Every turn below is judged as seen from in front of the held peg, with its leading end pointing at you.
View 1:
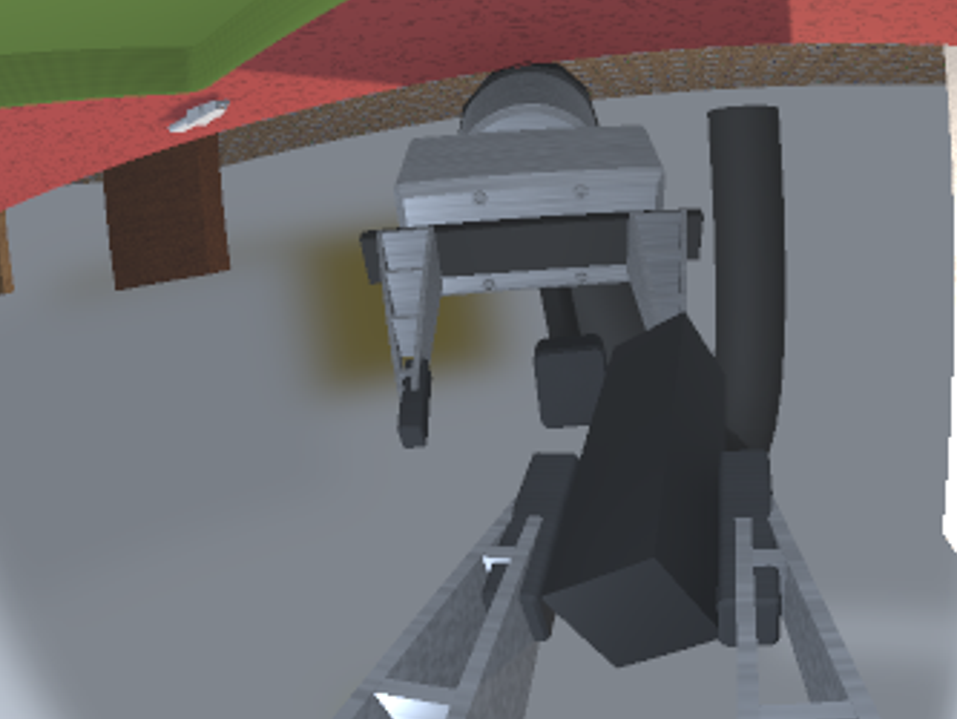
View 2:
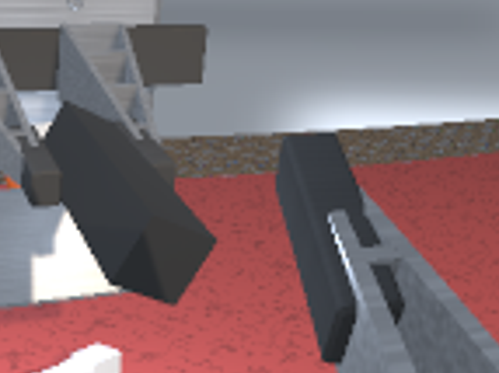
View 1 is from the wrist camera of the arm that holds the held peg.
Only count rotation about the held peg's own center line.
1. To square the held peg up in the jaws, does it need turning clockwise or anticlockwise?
Anticlockwise
